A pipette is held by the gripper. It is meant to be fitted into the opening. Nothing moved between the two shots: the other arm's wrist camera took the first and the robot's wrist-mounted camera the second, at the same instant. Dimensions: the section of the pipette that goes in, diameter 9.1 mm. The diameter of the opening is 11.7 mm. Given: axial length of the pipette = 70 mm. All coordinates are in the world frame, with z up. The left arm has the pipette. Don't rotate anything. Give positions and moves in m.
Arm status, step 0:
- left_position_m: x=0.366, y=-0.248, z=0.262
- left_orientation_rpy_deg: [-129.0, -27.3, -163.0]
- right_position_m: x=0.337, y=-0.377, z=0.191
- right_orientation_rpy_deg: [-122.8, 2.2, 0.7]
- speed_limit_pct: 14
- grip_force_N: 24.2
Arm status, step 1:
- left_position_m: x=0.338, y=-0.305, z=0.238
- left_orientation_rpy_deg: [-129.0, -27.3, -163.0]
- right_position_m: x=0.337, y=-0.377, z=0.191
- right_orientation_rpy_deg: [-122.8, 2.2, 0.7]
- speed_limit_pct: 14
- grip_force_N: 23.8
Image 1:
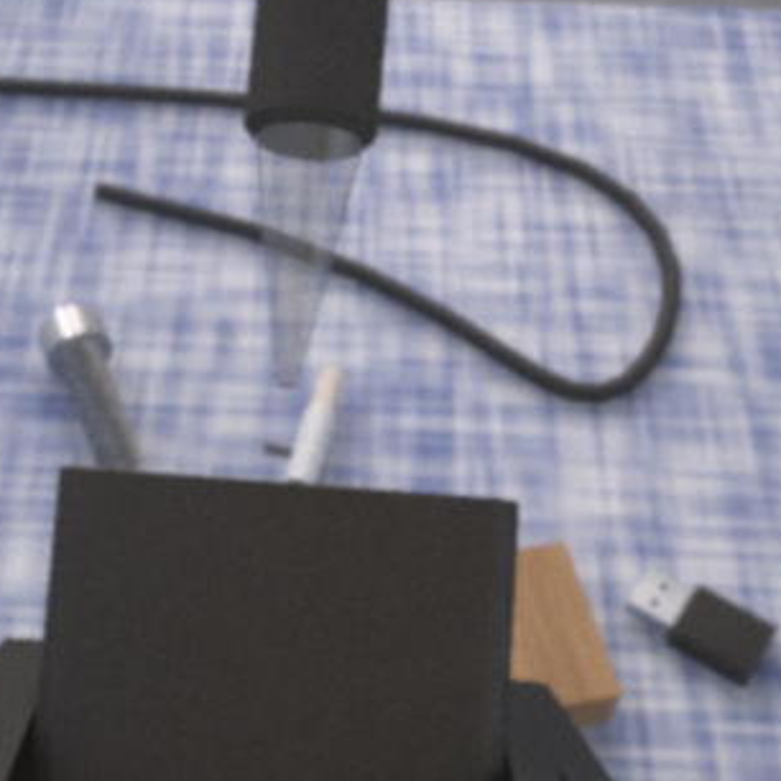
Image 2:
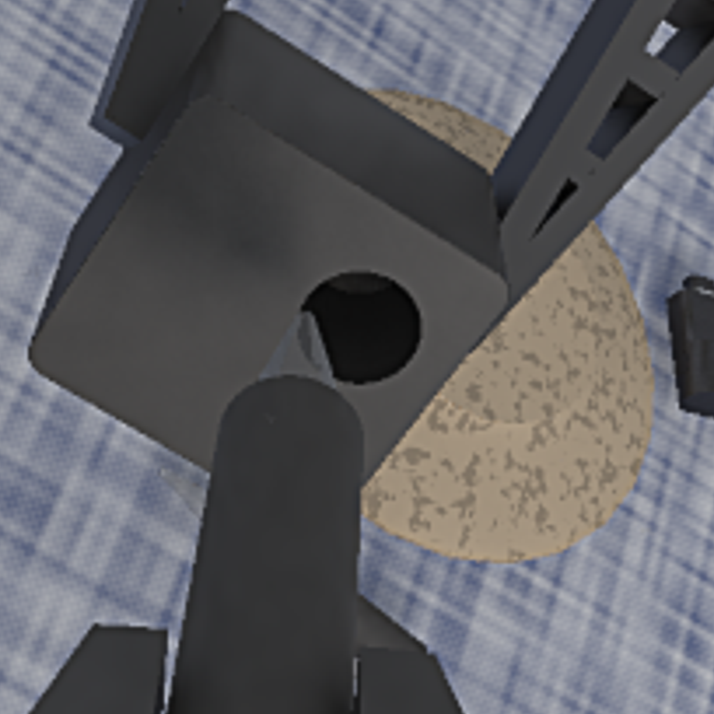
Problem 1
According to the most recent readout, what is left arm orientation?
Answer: [-129.0, -27.3, -163.0]

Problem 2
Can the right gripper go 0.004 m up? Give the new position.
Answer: x=0.337, y=-0.377, z=0.195
